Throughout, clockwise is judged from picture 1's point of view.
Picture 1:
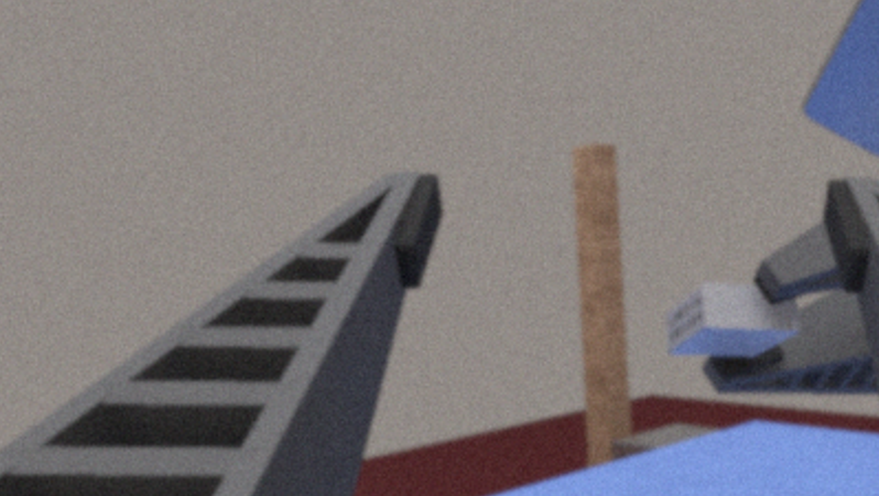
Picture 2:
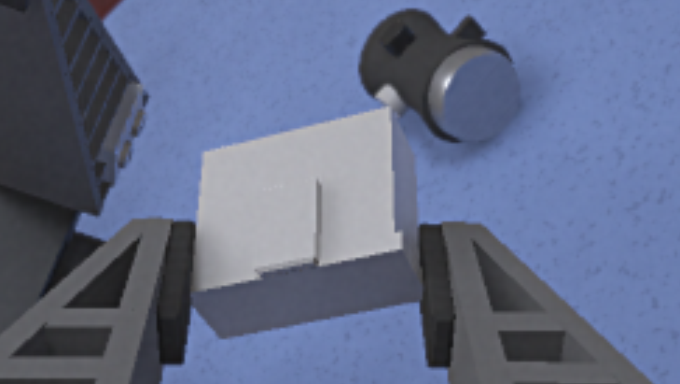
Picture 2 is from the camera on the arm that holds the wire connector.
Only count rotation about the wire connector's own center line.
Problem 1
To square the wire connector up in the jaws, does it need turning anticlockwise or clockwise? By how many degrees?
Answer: Anticlockwise, 22 deg

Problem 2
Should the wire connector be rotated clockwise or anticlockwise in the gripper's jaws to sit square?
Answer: Anticlockwise
